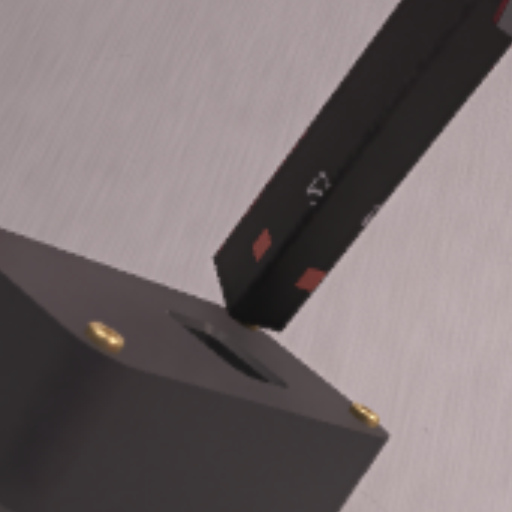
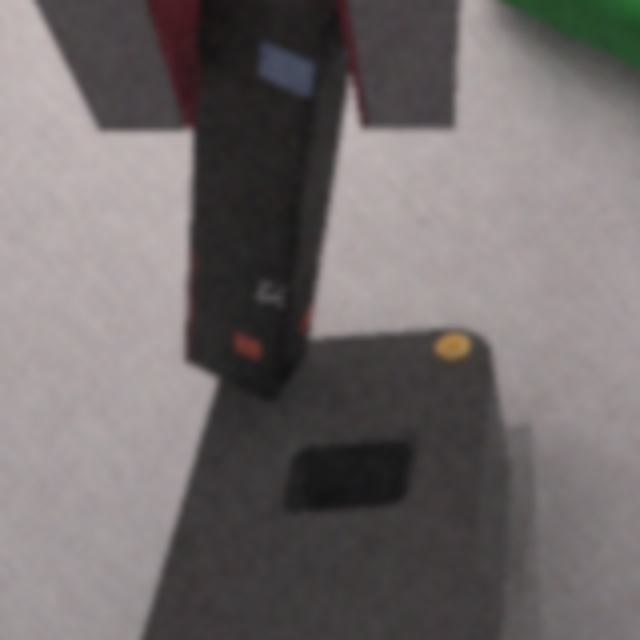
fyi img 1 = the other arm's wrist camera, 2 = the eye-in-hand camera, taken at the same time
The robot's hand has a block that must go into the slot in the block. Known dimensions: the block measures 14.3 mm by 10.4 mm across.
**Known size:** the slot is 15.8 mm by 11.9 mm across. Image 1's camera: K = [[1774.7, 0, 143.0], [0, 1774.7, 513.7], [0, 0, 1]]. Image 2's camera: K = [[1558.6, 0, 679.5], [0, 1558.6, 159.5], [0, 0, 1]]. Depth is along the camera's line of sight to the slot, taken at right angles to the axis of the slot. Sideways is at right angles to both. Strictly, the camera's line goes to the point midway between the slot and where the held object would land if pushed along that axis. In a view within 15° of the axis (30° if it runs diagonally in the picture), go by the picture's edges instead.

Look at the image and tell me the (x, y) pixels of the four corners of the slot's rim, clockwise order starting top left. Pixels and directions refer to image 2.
(292, 441), (411, 432), (402, 498), (277, 508)
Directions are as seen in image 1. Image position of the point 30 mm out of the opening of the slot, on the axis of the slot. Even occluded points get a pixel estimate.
(343, 165)
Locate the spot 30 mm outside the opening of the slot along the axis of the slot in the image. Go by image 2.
(301, 287)
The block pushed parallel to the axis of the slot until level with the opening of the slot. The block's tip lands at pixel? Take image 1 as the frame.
(232, 318)
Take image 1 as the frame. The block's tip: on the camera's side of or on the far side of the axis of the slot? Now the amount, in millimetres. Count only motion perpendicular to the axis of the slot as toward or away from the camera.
Far side, 24 mm
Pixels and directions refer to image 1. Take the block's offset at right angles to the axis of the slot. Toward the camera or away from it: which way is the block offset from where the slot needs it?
Away
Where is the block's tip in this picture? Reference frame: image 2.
(246, 354)
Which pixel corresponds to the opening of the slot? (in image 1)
(228, 349)
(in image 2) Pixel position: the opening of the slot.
(346, 469)
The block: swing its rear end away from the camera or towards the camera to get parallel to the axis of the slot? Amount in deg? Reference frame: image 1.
Away, 24.3°
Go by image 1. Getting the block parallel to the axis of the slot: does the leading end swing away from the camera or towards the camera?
Towards
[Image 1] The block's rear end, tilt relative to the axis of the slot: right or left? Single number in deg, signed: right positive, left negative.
4.5
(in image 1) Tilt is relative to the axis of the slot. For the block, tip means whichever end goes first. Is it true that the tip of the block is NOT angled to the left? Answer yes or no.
no
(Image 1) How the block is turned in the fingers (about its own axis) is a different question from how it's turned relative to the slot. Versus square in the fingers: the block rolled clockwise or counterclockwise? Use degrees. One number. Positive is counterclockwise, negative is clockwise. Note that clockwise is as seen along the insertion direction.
-23.1
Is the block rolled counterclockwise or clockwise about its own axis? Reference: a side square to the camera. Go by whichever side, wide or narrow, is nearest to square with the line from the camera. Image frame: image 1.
Counterclockwise
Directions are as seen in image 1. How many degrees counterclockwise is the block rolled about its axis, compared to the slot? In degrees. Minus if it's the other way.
-21.2
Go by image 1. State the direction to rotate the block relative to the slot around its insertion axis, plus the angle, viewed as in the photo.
counterclockwise, 21.2°
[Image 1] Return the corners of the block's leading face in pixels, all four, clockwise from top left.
(210, 253), (265, 269), (284, 335), (228, 319)
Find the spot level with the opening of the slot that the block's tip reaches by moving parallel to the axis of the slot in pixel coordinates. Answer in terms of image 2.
(253, 378)
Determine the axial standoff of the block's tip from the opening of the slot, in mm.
4 mm
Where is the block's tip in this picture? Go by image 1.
(247, 293)
